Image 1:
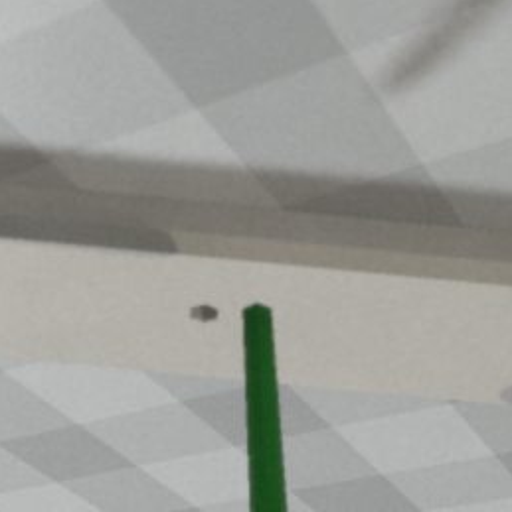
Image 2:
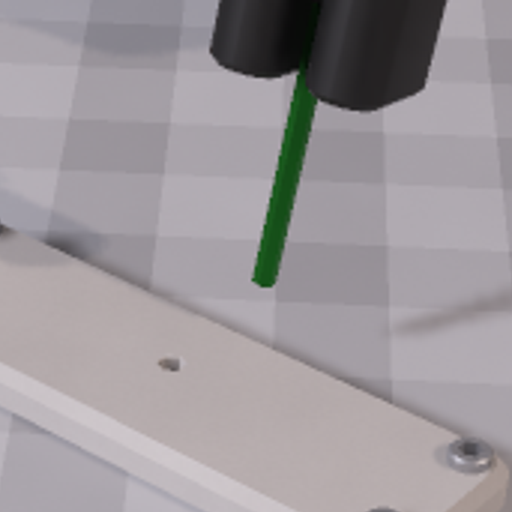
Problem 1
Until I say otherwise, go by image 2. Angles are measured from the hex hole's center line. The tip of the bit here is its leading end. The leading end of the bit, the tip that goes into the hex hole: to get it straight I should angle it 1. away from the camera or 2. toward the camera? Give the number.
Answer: 1
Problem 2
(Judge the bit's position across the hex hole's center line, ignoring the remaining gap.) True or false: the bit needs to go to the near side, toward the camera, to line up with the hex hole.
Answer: True
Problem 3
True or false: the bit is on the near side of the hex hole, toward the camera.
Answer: False
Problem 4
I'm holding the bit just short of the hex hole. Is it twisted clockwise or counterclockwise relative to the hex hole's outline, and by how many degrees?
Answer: Counterclockwise, 9 degrees.
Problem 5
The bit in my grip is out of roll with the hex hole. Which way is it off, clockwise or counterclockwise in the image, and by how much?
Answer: Counterclockwise, by 9°.
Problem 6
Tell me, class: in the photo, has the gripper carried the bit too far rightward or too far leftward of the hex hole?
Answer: It has carried it too far rightward.
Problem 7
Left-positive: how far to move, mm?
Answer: 12.4 mm
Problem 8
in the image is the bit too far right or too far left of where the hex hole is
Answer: too far right
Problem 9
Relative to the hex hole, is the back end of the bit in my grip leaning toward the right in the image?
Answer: Yes
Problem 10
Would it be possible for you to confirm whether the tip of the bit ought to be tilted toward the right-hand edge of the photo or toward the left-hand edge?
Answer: It ought to be tilted toward the right-hand edge.
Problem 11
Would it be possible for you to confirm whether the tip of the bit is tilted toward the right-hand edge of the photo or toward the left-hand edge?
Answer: It is tilted toward the left-hand edge.
